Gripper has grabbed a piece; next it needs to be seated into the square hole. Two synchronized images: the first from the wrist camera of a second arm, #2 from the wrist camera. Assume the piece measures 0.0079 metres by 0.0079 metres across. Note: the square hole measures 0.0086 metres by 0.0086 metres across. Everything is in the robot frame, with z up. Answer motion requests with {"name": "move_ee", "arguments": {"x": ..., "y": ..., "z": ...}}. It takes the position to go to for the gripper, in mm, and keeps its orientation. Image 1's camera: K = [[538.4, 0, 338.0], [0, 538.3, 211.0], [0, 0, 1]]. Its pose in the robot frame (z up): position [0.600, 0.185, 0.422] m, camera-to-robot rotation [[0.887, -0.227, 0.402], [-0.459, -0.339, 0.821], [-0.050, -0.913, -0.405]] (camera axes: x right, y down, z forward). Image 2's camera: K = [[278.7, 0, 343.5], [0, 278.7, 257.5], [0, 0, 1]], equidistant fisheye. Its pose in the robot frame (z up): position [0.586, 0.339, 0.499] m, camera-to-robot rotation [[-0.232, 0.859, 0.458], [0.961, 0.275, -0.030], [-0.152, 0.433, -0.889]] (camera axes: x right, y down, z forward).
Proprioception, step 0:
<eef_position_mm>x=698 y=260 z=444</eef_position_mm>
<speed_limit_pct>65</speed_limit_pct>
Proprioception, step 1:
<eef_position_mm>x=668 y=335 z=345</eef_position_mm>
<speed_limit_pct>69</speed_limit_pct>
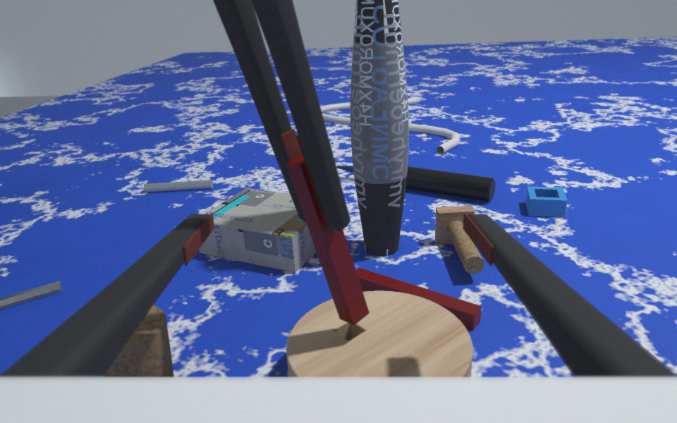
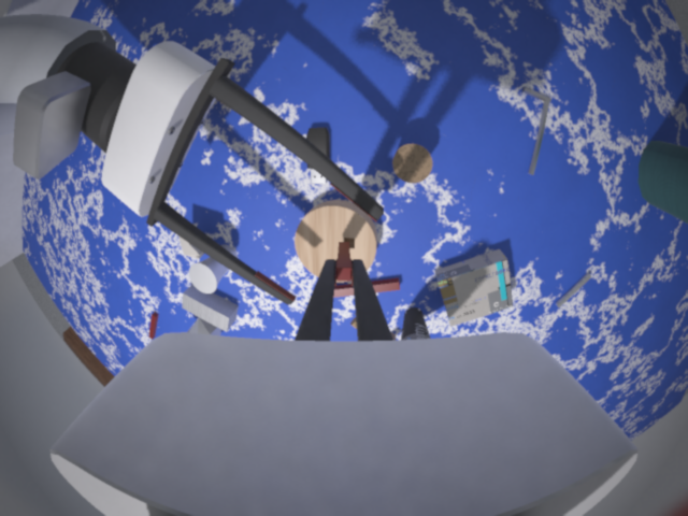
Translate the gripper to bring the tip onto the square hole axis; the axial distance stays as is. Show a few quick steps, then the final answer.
Now at x=668 y=335 z=345
Move by x=-1 y=3 z=0
x: 668 - 1 = 667
y: 335 + 3 = 338
z: 345 + 0 = 345
Answer: {"name": "move_ee", "arguments": {"x": 667, "y": 338, "z": 345}}
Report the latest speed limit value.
69%
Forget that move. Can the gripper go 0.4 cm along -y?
{"name": "move_ee", "arguments": {"x": 668, "y": 331, "z": 345}}
